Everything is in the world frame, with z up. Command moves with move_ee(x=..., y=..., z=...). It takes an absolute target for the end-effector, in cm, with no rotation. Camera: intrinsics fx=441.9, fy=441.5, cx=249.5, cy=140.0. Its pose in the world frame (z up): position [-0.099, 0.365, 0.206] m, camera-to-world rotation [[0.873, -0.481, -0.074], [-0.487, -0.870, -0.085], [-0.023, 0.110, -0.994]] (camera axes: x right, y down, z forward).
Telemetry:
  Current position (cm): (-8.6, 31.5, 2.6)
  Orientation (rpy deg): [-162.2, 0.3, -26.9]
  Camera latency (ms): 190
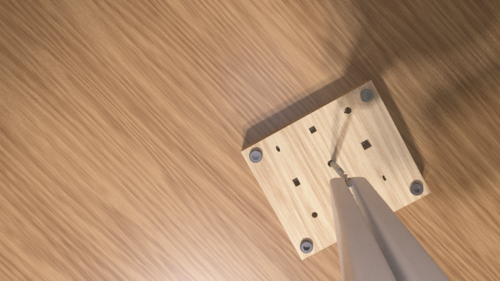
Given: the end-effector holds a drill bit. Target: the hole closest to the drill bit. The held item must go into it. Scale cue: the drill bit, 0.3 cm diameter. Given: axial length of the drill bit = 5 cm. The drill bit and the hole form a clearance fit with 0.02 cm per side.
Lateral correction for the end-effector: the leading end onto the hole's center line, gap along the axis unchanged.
move_ee(x=-8.7, y=31.5, z=2.6)
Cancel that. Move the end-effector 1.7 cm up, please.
move_ee(x=-8.6, y=31.5, z=4.3)
